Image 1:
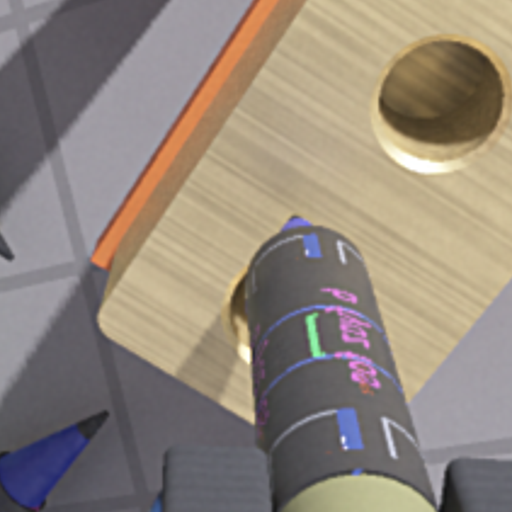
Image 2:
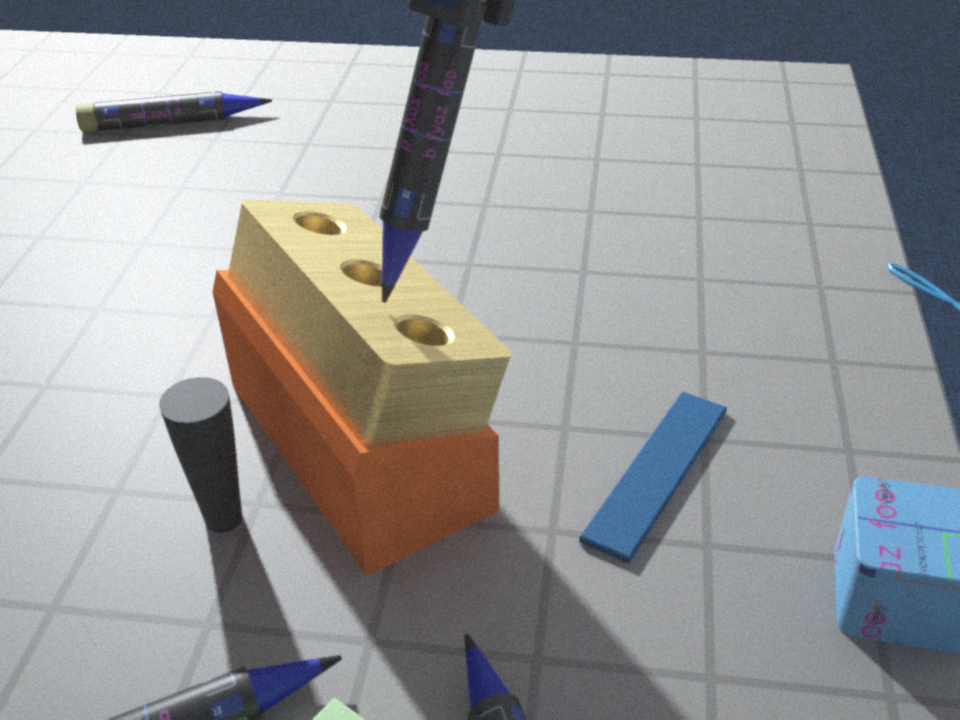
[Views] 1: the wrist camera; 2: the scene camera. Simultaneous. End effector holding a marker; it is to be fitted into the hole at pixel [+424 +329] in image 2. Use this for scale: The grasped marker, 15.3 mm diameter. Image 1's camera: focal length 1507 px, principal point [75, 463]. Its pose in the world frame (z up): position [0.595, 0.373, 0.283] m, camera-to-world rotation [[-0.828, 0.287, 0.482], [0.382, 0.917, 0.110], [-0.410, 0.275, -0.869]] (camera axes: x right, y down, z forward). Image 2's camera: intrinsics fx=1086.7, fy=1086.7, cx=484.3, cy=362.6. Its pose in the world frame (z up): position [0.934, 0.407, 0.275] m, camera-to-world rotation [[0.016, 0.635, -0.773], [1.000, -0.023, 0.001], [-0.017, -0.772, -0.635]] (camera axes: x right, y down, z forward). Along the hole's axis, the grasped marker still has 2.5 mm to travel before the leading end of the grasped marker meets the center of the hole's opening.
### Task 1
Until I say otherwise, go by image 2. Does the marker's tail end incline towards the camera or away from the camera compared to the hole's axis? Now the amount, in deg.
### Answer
3° away
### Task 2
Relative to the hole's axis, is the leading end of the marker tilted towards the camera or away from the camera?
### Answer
towards
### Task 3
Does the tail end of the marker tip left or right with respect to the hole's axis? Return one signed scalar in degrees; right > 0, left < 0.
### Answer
-1
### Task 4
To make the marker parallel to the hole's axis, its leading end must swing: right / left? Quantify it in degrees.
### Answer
1° left
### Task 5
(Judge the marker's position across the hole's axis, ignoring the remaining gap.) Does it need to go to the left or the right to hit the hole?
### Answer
right
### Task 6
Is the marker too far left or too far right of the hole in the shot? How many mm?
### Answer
Left, 14.2 mm
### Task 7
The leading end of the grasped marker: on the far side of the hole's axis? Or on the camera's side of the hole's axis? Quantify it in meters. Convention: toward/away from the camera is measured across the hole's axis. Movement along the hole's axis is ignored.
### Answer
0.0060 m to the far side
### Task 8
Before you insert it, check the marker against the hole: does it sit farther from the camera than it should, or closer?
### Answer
Farther
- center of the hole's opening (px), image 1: [286, 313]
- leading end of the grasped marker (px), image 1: [294, 219]
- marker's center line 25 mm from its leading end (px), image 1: [305, 279]
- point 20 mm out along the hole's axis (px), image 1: [286, 371]
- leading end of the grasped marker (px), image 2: [384, 301]
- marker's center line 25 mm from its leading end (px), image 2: [402, 227]
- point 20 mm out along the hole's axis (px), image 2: [441, 272]
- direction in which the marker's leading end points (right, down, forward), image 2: [-0.26, 0.88, 0.40]
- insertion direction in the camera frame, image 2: [-0.28, 0.85, 0.45]
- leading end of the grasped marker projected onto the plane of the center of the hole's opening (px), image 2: [382, 308]
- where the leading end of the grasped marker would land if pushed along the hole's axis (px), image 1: [294, 213]
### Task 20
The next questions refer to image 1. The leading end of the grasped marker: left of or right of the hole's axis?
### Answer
right
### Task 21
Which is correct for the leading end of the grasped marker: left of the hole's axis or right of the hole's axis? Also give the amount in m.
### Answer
0.0014 m right
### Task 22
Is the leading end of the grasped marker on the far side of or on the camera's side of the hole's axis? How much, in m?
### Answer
0.0153 m to the camera's side
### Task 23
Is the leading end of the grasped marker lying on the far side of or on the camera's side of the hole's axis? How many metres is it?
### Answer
0.0153 m to the camera's side
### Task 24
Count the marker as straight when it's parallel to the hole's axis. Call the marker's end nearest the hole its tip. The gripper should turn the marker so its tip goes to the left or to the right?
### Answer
So the tip goes to the right.
